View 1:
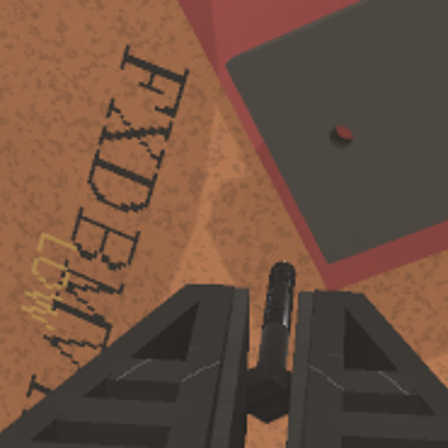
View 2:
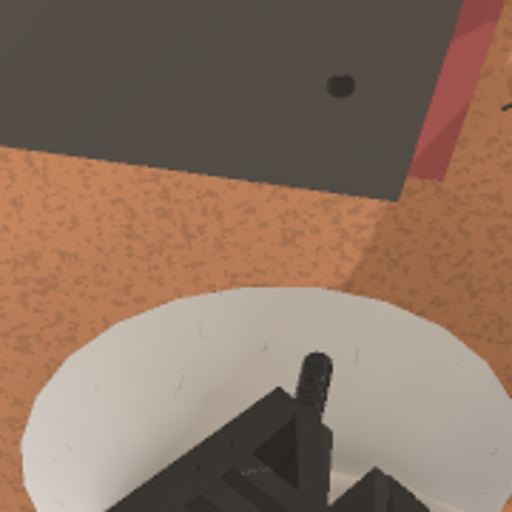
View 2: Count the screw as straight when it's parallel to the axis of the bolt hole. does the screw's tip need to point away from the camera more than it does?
no
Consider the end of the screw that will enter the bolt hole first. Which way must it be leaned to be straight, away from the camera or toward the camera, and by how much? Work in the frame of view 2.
Toward the camera, 8.5°
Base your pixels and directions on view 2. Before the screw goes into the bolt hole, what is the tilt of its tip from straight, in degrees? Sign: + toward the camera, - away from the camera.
-8.5°
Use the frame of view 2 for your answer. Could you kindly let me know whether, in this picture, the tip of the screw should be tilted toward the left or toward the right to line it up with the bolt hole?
The tip should be tilted toward the left.
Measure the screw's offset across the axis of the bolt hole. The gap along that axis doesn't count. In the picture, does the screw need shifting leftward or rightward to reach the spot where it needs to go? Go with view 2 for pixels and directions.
It needs shifting rightward.
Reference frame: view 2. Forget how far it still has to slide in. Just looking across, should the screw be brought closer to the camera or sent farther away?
farther away
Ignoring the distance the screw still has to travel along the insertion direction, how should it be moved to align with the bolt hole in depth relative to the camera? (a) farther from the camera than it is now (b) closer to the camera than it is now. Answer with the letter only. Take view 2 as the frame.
a
